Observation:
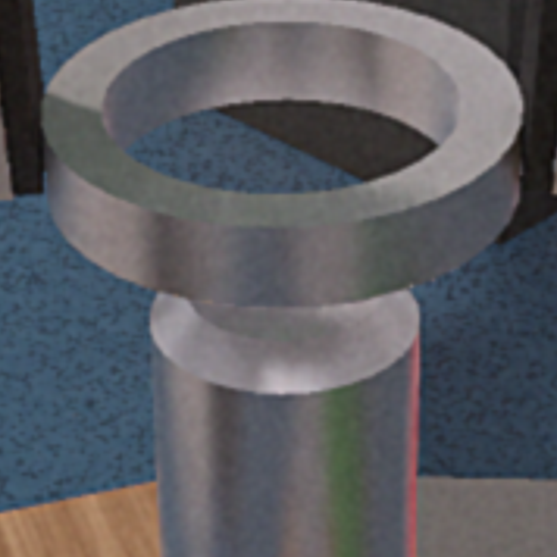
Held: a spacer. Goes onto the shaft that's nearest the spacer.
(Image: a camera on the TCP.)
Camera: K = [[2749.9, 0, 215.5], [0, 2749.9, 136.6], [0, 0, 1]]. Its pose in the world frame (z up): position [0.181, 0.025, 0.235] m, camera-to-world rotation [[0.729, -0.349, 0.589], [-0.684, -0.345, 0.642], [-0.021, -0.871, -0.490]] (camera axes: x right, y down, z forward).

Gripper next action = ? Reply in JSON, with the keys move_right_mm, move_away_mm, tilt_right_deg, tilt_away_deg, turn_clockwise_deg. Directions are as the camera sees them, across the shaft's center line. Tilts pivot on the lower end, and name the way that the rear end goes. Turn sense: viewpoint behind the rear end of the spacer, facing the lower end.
{"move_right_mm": 0.0, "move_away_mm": -1.5, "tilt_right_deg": 0, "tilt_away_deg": 0, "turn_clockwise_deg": 0}

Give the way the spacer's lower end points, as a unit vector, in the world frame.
[0.00, 0.00, -1.00]

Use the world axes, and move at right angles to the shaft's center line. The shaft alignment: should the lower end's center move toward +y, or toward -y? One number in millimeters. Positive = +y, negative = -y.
-1.1

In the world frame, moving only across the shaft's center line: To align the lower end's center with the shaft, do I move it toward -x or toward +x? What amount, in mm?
1.0 mm -x

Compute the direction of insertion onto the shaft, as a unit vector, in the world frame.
[0.00, 0.00, -1.00]

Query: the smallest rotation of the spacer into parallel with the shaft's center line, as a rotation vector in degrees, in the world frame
[0, 0, 0]
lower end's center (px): [282, 183]
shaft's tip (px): [284, 285]
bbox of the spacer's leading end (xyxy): [48, 73, 519, 312]
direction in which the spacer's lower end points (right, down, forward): [0.03, 0.87, 0.49]
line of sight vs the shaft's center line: 58°
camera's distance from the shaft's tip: 15.1 cm
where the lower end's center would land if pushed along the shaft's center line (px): [283, 271]
